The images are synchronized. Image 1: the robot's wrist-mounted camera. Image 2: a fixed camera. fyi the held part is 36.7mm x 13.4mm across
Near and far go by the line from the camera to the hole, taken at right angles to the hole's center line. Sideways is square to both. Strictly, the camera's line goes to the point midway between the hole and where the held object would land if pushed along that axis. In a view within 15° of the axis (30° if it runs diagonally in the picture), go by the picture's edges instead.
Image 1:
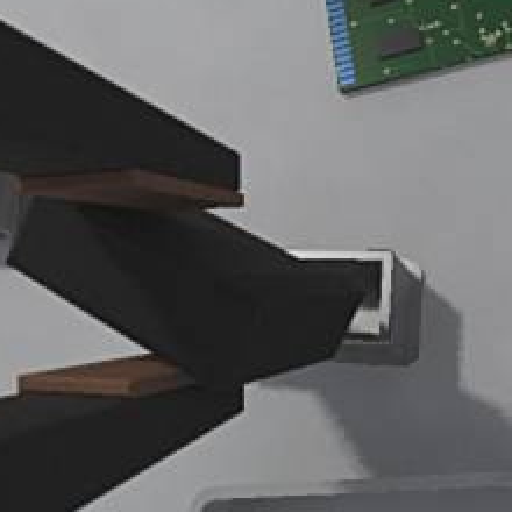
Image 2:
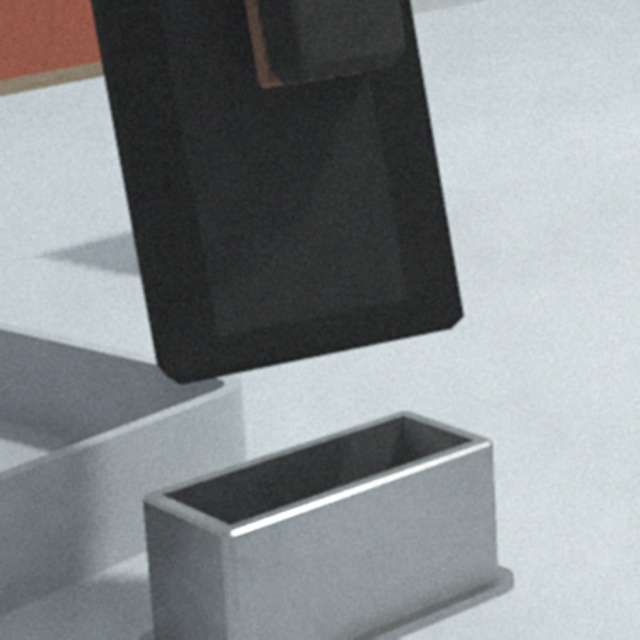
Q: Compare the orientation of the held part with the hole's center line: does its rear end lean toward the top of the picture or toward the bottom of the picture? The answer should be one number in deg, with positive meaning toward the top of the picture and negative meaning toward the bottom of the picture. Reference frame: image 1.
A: -10
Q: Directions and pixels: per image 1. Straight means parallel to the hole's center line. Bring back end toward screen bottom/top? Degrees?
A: Toward screen top, 10°
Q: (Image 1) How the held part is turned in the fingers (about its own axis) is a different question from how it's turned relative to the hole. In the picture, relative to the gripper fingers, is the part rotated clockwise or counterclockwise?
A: It's rotated clockwise.
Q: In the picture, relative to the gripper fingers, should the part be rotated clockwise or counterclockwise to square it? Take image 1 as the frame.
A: It should be rotated counterclockwise.
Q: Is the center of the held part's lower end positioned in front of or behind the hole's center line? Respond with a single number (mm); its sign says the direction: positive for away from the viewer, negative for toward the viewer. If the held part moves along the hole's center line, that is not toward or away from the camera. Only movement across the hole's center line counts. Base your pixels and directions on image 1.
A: -1
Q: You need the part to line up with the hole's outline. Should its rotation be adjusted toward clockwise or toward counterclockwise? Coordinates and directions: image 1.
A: It should be adjusted toward counterclockwise.
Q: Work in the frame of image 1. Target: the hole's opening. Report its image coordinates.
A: x=287, y=292
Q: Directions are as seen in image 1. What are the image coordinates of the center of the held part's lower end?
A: x=265, y=278
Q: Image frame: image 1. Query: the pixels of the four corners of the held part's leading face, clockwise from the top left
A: x=203, y=216, x=357, y=295, x=332, y=346, x=181, y=263
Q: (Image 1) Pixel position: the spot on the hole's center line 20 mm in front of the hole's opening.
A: x=254, y=273
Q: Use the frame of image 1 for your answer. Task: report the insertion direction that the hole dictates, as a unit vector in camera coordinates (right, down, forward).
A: [0.44, 0.24, 0.86]
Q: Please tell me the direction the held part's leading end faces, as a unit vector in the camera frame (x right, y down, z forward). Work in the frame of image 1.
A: [0.46, 0.04, 0.89]
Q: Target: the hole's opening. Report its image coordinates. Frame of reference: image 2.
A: x=323, y=466
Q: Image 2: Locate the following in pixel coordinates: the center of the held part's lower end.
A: x=312, y=352
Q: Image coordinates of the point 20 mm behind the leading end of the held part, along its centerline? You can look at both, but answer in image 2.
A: x=284, y=194
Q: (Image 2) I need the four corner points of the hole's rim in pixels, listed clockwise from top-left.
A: x=161, y=494, x=403, y=415, x=474, y=440, x=230, y=525
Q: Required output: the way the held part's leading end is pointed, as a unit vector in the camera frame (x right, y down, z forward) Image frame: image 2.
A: [0.16, 0.98, 0.07]
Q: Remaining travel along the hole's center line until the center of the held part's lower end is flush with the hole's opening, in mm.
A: 15 mm
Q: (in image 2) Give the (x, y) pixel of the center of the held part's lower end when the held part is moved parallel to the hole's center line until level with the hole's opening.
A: x=319, y=467
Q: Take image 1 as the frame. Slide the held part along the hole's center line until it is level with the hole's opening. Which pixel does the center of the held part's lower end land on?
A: x=289, y=293
